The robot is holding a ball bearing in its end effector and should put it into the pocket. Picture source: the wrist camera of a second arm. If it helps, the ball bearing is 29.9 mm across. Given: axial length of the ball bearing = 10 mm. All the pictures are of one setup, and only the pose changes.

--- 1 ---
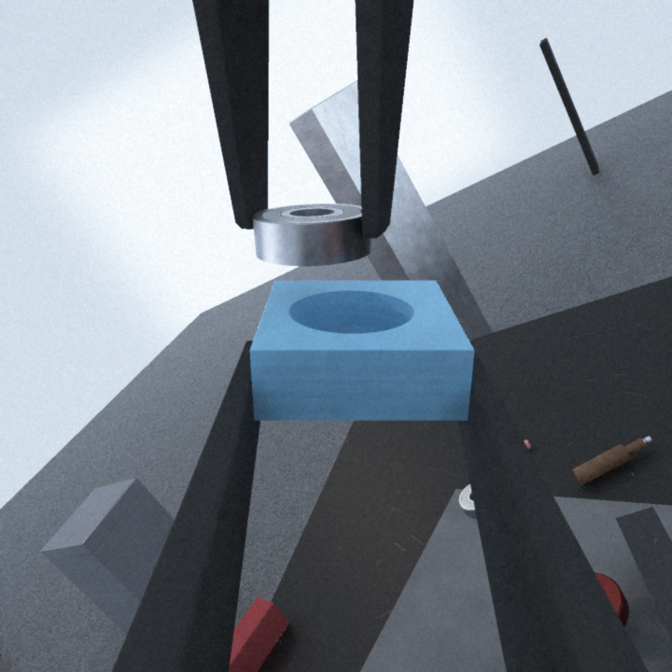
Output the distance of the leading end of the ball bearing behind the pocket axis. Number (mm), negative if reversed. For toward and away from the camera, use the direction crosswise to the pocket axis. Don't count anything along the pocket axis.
13.9
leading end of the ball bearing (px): [314, 251]

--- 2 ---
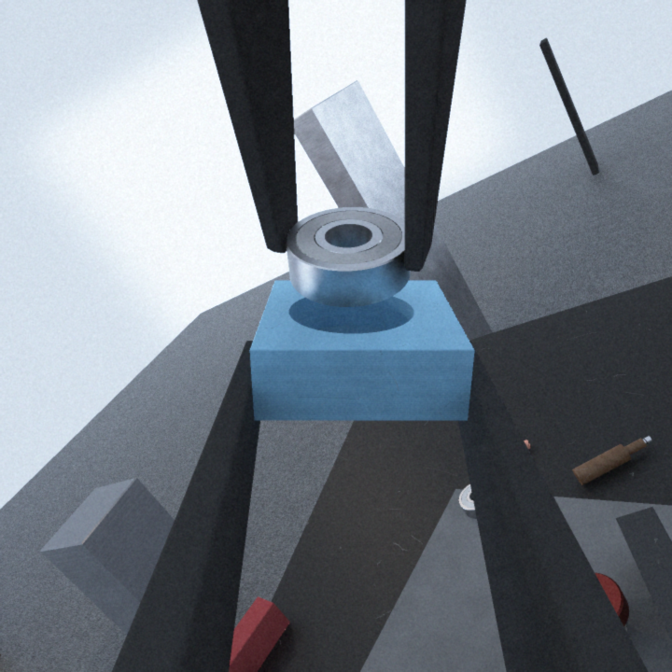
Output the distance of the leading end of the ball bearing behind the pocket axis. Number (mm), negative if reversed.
5.9
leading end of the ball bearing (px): [349, 271]

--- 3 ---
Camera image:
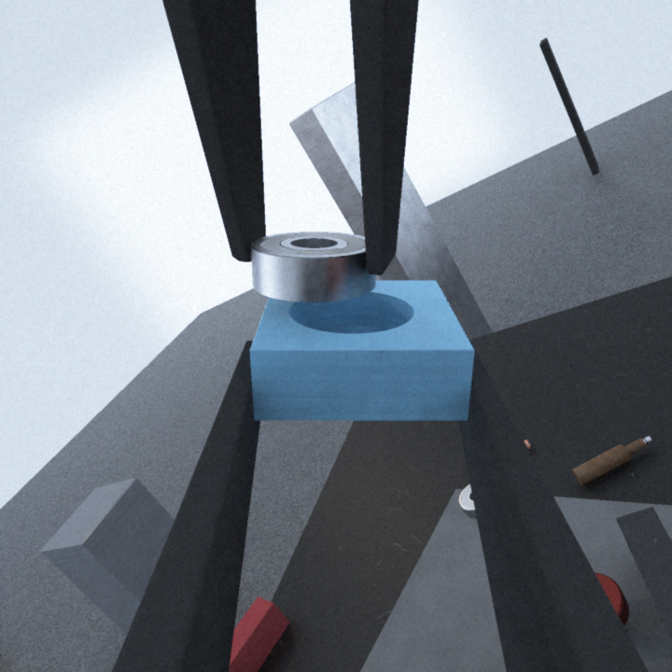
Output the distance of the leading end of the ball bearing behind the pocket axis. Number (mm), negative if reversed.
3.1
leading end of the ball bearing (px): [314, 283]

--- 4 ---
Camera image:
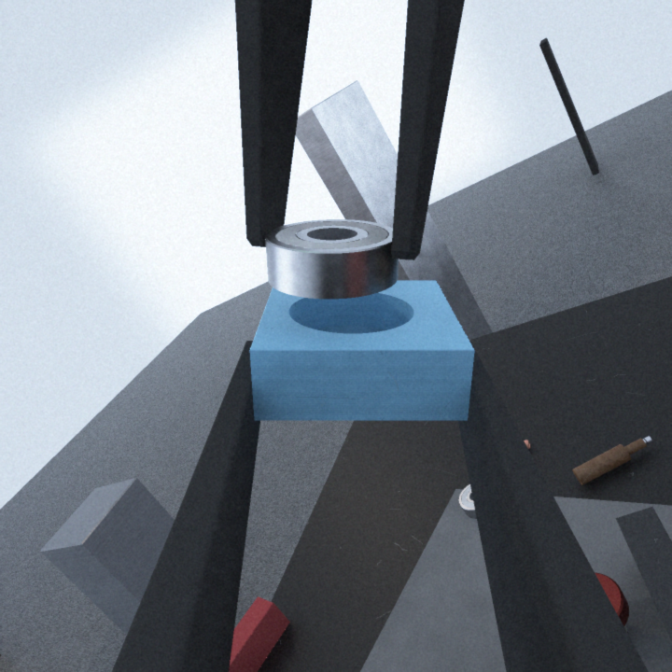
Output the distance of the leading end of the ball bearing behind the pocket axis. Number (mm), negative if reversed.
-3.6
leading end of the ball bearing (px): [333, 276]

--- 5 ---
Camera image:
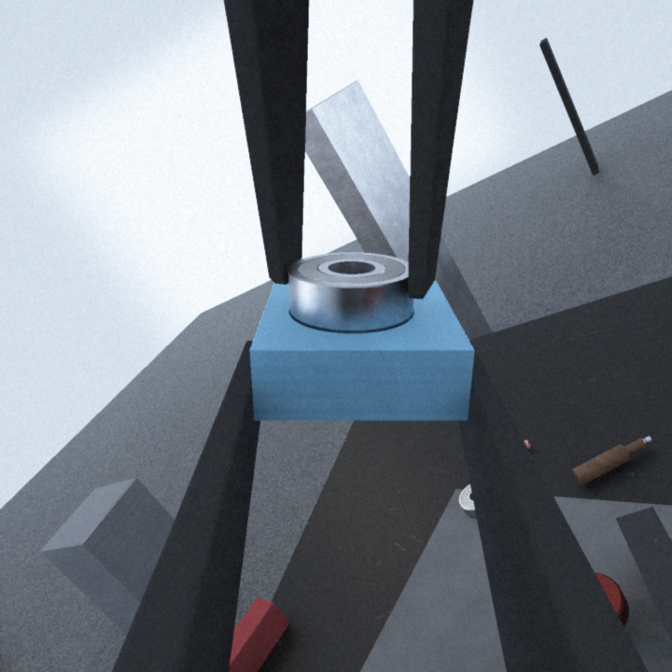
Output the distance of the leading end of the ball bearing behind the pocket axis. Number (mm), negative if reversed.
0.0
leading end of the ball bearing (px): [351, 307]

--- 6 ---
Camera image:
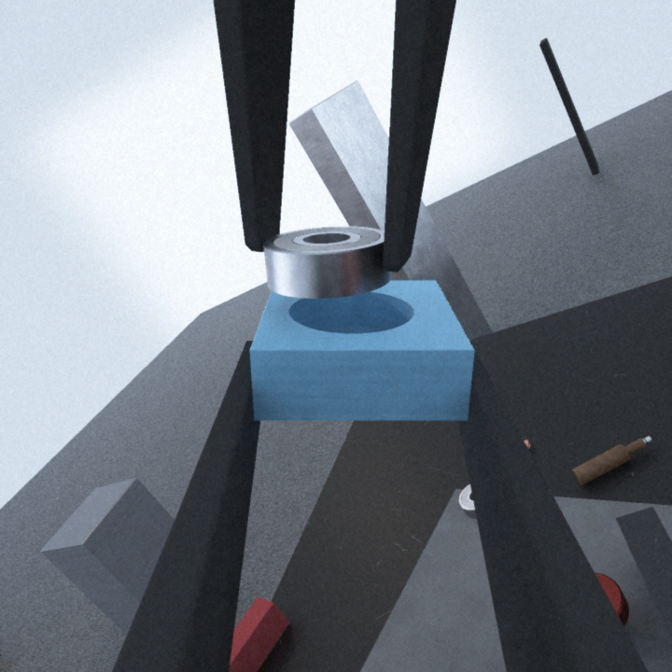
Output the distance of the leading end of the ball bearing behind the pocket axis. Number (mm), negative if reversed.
2.0
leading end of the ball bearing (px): [329, 279]

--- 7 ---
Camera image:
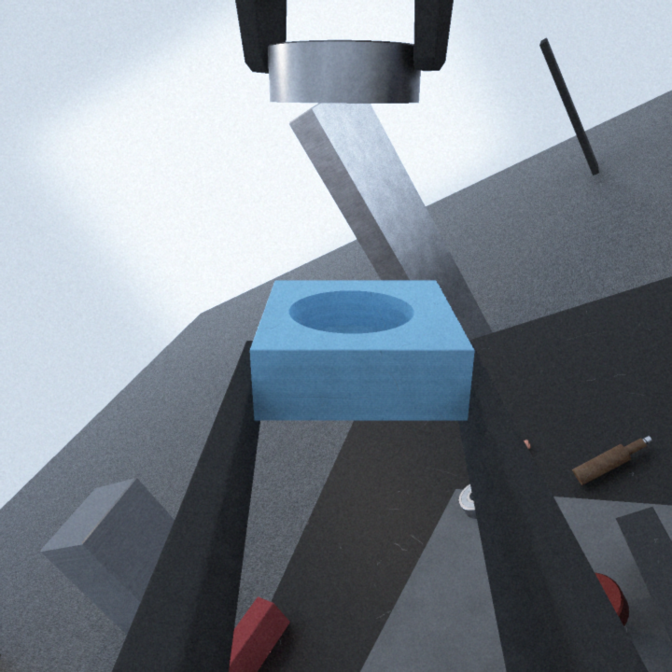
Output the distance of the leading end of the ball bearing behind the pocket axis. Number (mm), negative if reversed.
-6.2
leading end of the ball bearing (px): [344, 102]

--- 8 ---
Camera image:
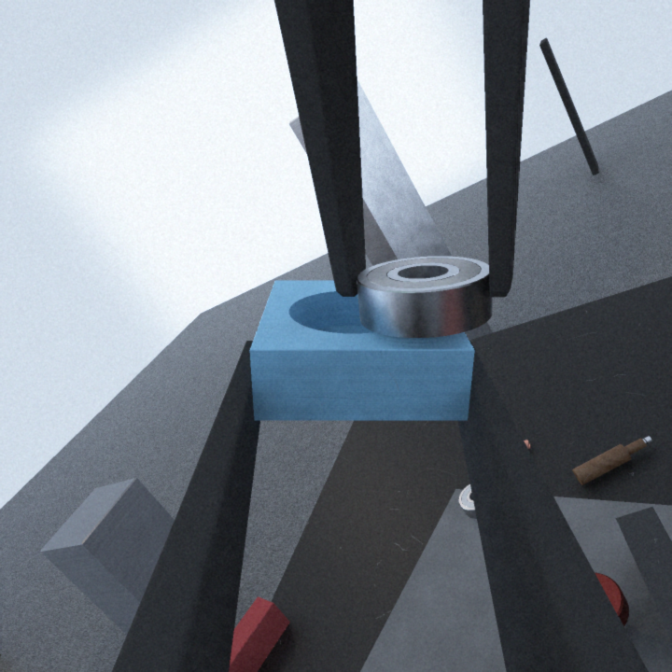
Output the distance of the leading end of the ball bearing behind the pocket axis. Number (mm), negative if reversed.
-6.1
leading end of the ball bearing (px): [425, 314]
